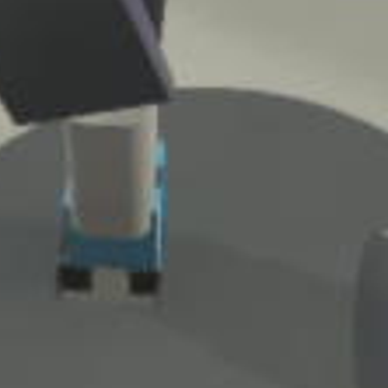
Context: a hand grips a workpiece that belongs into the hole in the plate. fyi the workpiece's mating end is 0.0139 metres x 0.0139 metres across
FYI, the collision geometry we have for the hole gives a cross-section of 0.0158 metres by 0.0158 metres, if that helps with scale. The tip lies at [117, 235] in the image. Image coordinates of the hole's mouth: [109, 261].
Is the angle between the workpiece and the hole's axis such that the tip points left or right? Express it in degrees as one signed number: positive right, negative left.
0
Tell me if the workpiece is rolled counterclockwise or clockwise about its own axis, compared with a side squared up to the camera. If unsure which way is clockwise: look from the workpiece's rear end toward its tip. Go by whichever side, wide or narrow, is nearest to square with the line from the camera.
clockwise
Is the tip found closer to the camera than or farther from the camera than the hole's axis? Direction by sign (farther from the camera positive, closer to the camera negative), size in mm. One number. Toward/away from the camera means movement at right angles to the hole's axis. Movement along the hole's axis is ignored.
2.0
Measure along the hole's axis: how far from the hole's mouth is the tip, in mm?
4.1 mm
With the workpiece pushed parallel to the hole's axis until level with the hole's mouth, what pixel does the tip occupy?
[117, 251]
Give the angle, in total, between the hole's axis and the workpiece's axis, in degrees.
0°
